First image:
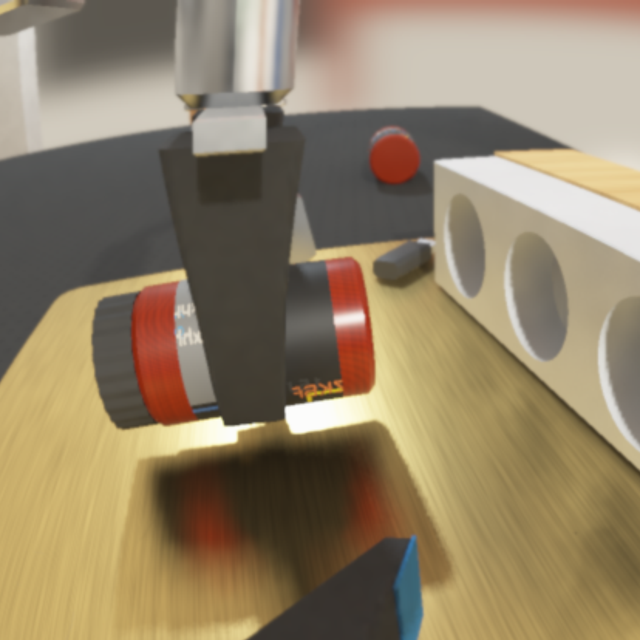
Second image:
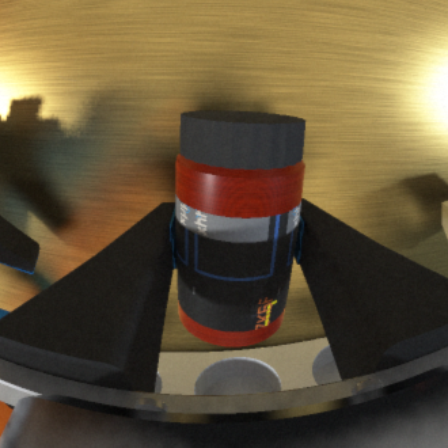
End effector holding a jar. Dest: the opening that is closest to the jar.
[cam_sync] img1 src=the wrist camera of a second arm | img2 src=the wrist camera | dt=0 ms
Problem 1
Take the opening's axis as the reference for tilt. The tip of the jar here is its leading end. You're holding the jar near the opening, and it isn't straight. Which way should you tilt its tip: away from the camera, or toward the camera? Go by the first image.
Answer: away
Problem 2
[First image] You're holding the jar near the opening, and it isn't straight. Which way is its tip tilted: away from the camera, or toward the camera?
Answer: toward
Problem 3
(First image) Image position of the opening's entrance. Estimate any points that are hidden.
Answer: (533, 297)
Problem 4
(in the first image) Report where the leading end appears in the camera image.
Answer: (365, 324)
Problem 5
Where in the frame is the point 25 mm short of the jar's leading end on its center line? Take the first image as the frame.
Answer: (282, 336)
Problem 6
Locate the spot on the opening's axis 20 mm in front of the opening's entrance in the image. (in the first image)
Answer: (478, 306)
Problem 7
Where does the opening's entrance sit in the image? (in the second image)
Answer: (237, 387)
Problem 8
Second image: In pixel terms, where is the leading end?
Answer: (231, 313)
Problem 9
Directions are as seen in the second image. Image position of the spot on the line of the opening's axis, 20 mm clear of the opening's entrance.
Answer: (235, 365)
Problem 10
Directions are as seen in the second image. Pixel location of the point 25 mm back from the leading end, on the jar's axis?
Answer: (234, 263)
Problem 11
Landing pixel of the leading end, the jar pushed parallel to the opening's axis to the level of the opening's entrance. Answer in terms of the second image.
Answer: (239, 387)
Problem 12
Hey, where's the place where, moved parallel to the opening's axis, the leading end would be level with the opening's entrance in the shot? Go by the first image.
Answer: (532, 295)
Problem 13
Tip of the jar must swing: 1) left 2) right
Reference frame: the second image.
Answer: 2
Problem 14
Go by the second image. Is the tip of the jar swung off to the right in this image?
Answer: No.
